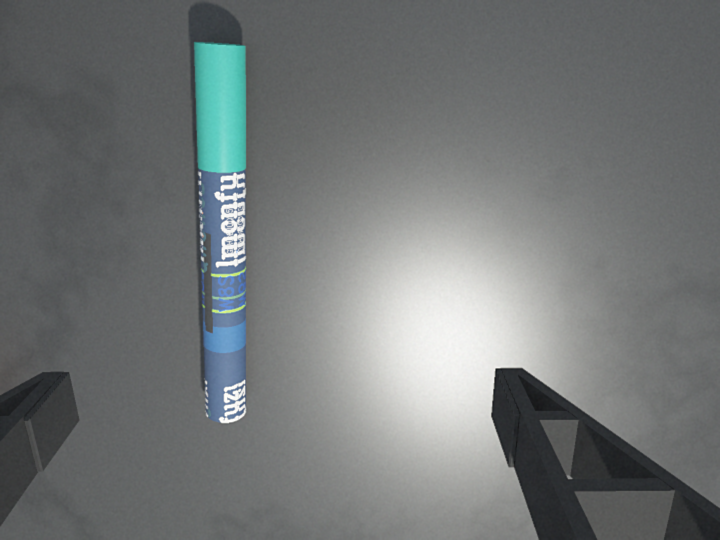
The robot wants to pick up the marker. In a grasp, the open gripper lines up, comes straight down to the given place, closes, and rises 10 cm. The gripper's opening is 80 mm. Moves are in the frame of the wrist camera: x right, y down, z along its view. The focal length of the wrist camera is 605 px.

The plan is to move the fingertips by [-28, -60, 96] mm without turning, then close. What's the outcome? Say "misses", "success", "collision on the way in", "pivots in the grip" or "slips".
success

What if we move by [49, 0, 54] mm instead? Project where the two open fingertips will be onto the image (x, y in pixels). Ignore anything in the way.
[340, 355] and [624, 353]

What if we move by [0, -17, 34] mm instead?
[139, 297] and [462, 294]

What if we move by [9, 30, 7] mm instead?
[136, 537] and [529, 533]

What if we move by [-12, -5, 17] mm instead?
[54, 356] and [419, 352]
